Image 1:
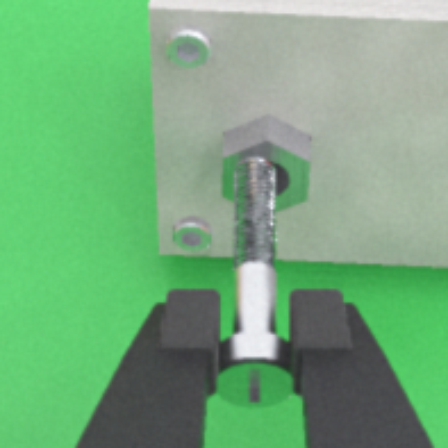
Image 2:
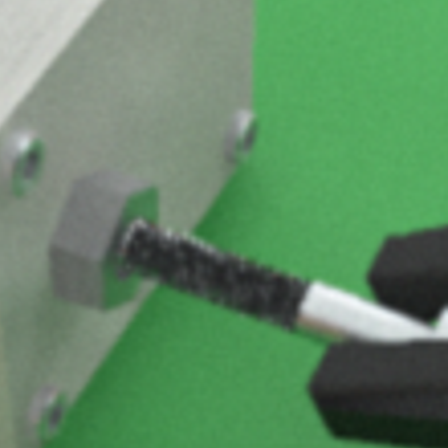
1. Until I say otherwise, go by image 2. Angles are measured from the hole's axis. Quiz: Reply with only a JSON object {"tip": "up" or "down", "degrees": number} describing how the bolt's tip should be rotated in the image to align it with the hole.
{"tip": "down", "degrees": 3}
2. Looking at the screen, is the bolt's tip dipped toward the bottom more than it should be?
No
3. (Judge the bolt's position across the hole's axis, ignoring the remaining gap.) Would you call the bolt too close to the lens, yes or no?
Yes
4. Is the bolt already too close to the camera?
Yes
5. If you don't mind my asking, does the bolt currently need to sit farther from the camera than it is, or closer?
farther
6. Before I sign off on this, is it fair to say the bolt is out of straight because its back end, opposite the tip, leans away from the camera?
Yes
